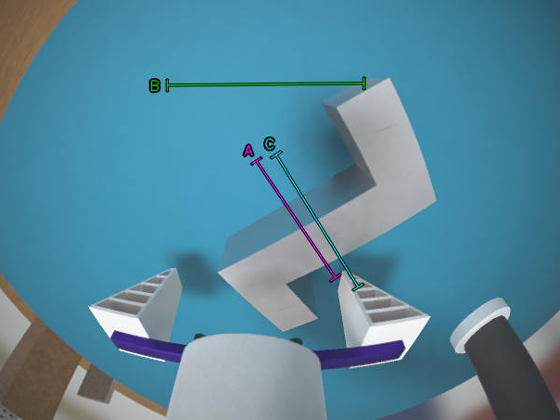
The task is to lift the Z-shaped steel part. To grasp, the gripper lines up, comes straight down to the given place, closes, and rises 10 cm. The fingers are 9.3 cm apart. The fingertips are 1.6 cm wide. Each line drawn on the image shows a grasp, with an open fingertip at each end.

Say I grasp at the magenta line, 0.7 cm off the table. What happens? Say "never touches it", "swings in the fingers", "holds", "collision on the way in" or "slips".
holds
